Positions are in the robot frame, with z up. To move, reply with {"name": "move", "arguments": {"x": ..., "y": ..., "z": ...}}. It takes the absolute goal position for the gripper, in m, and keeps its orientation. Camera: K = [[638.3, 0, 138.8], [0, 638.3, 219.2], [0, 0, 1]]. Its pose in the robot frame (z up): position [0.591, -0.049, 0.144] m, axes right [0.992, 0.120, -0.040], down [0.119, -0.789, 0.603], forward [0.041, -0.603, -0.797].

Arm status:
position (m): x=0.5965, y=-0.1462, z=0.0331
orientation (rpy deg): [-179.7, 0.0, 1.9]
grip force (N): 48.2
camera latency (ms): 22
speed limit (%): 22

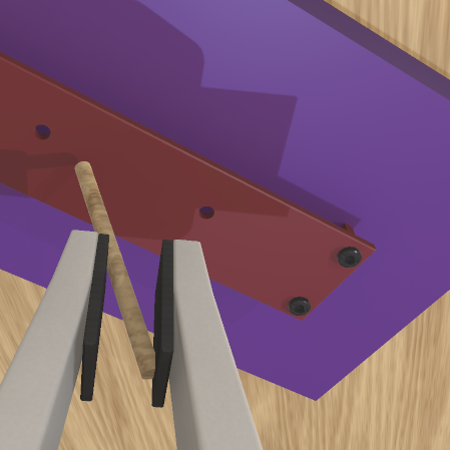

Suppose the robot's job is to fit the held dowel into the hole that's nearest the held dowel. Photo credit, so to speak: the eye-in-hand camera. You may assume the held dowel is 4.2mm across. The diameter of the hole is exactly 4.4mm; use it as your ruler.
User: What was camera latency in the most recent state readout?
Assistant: 22 ms
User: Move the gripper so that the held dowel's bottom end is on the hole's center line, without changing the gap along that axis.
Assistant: {"name": "move", "arguments": {"x": 0.5852, "y": -0.1393, "z": 0.0331}}
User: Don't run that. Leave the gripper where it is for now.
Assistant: {"name": "move", "arguments": {"x": 0.5965, "y": -0.1462, "z": 0.0331}}
